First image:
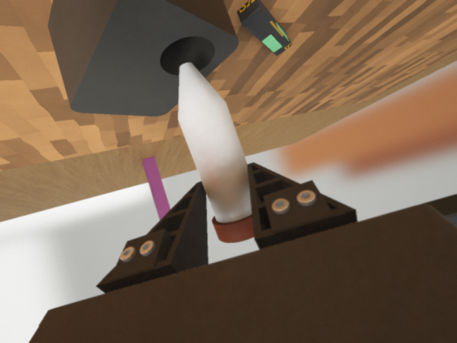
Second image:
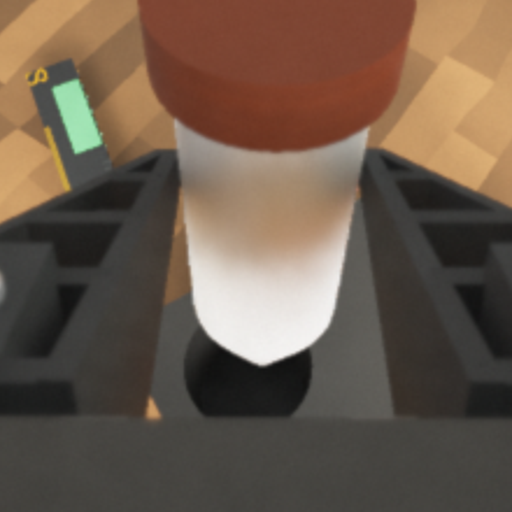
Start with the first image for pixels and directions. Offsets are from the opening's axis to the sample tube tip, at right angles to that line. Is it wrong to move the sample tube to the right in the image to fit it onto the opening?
No
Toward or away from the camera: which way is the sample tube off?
Away from the camera
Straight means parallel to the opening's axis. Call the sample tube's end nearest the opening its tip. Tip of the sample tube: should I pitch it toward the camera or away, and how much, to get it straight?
Away, 14°
